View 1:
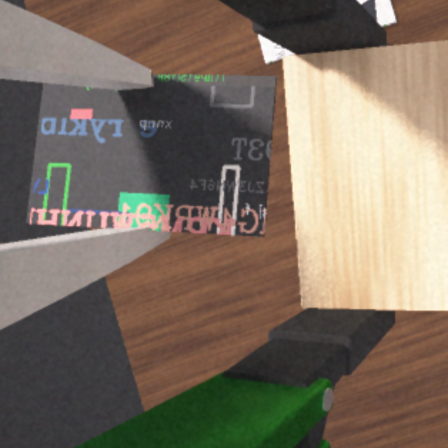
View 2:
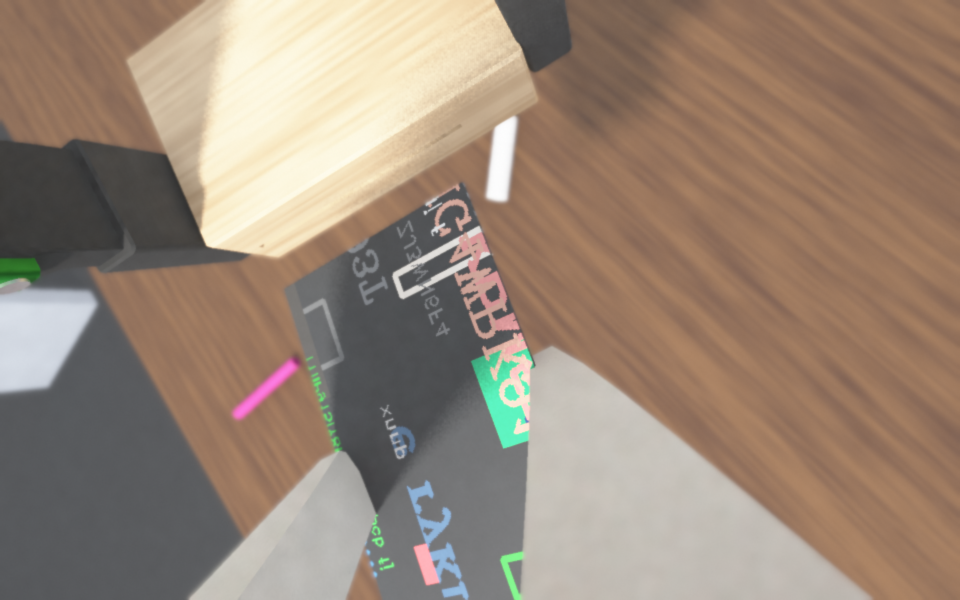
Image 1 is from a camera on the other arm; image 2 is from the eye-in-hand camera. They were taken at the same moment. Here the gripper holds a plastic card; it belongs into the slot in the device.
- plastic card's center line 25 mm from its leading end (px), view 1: (199, 153)
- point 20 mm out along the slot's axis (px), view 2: (394, 267)
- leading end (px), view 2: (365, 240)
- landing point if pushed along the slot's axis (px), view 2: (343, 195)

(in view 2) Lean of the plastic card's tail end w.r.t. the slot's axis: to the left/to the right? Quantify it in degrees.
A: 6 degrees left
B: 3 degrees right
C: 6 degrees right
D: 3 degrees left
A

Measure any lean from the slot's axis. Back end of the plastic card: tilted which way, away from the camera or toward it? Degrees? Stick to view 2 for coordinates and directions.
Toward the camera, 2°

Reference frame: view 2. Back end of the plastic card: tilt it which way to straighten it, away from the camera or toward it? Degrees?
Away from the camera, 2°
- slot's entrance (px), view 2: (356, 189)
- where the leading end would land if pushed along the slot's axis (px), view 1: (303, 153)

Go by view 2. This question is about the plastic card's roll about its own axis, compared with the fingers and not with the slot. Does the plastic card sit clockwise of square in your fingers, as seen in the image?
No

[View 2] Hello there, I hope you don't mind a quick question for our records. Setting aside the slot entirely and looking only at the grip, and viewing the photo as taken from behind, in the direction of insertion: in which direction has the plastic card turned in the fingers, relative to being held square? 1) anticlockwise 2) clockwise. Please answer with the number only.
1
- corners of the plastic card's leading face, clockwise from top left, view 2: (287, 286), (456, 184), (458, 185), (290, 286)

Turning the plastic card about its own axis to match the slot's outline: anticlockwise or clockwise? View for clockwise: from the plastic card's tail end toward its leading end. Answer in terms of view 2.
clockwise
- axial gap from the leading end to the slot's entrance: 11.5 mm
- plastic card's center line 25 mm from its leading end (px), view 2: (402, 345)
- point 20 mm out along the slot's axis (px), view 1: (248, 166)
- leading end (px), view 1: (270, 155)
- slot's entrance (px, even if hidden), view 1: (305, 163)

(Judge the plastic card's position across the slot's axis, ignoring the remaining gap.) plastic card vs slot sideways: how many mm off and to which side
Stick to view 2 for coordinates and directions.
3.2 mm, left

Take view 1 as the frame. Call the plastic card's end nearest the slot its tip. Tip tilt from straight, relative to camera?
4° away from the camera.
